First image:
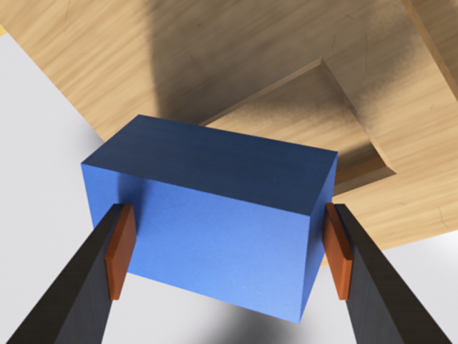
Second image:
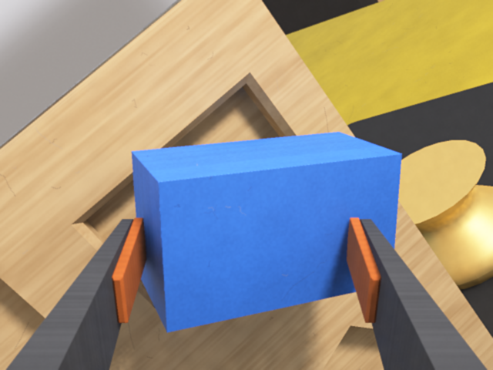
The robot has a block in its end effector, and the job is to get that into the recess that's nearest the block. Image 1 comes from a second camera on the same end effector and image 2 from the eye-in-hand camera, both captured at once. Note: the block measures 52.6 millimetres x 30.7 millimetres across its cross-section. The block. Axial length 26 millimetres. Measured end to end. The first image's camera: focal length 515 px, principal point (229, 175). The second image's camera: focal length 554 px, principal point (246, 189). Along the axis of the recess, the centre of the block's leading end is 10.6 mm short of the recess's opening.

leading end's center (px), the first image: (232, 182)
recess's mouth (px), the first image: (266, 160)
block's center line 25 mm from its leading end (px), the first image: (191, 241)
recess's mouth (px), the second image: (207, 199)
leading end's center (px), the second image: (243, 202)
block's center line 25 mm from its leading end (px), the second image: (287, 238)
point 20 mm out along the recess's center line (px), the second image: (228, 219)
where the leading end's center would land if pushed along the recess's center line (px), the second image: (230, 193)
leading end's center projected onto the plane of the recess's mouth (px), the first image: (243, 159)
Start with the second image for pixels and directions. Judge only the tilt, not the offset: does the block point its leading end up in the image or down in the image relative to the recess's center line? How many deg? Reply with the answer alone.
up, 4°
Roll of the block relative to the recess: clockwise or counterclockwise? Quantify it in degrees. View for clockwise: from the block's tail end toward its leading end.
clockwise, 36°
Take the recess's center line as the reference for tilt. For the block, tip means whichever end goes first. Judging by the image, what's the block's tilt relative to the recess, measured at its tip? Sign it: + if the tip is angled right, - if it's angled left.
-4°
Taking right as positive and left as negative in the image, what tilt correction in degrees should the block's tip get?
4°
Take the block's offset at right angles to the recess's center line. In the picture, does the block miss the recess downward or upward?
It misses upward in the picture.
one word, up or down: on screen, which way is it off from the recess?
up
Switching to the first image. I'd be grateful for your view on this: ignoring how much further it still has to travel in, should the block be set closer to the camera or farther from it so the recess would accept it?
closer
